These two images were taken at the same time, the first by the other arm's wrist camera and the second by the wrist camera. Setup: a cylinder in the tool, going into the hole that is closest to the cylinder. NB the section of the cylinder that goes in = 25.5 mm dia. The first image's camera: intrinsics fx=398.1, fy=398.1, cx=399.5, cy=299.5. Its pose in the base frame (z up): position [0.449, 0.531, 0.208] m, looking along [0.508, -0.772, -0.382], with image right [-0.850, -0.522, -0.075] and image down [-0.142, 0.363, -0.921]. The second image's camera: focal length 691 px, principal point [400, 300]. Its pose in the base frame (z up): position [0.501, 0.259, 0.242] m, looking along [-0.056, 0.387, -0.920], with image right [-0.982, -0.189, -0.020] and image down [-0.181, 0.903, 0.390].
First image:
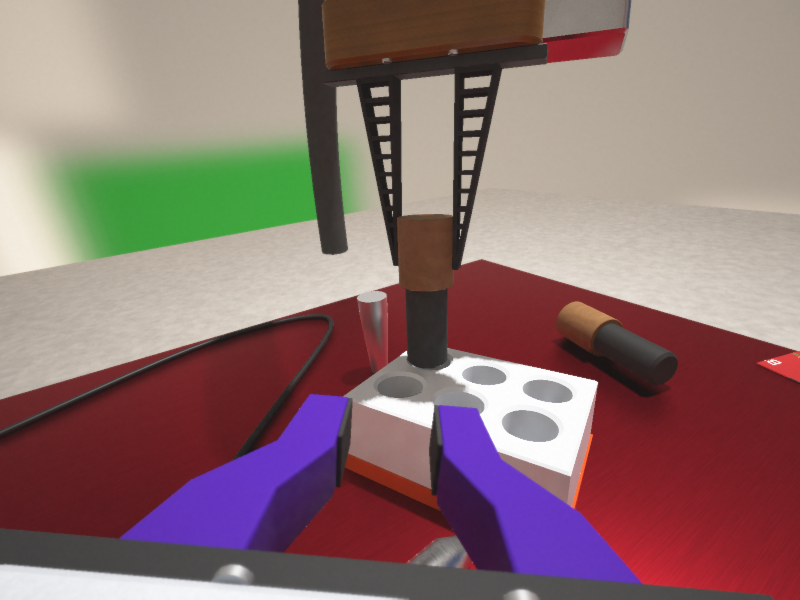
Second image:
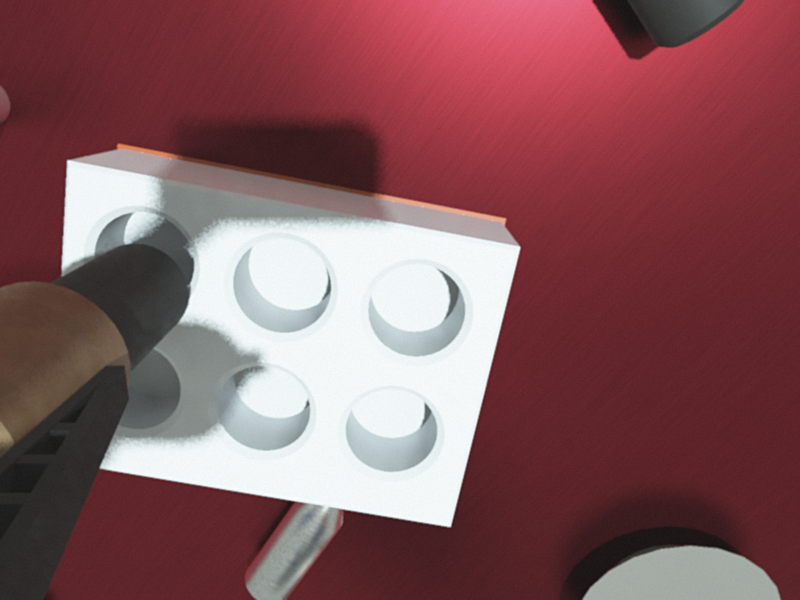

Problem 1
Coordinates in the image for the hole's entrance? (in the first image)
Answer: [429, 359]
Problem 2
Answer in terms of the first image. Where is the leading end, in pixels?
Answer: [427, 360]
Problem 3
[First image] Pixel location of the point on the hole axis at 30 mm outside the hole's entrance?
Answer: [430, 316]
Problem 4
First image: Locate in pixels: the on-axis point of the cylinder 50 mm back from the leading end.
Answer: [426, 285]
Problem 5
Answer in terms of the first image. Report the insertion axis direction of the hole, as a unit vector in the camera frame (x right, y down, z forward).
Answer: [0.02, 0.95, 0.30]
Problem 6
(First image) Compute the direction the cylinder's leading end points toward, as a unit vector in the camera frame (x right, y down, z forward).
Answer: [0.03, 0.95, 0.30]
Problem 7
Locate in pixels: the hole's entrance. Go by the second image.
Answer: [141, 263]
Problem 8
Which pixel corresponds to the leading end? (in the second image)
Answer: [142, 288]
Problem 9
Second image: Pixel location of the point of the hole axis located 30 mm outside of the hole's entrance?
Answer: [93, 295]
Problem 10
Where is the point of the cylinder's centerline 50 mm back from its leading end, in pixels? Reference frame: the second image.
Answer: [48, 360]
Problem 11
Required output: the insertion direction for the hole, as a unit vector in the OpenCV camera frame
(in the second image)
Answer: [0.00, -0.29, 0.96]
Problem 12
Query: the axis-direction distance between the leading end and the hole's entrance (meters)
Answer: 0.0019 m
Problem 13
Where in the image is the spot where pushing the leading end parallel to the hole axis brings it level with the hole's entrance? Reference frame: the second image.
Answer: [145, 286]
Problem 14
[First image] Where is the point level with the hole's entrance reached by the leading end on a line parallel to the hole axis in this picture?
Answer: [427, 363]
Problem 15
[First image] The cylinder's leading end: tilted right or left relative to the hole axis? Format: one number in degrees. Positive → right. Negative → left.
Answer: 1
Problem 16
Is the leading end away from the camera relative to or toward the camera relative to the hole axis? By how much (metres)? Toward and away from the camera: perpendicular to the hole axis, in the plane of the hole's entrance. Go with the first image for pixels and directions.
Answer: toward, 0.0063 m
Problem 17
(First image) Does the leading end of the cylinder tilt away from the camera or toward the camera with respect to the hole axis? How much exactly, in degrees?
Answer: 0°
